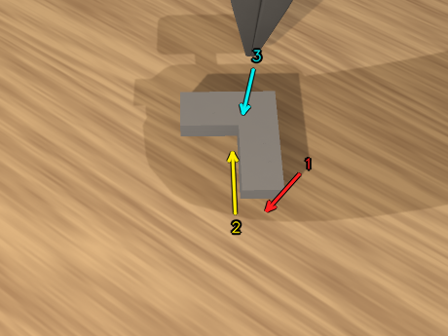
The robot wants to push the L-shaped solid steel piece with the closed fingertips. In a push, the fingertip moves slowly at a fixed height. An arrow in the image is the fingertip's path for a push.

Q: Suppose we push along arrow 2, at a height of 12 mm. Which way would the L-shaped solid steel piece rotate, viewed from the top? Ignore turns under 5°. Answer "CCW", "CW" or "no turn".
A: no turn
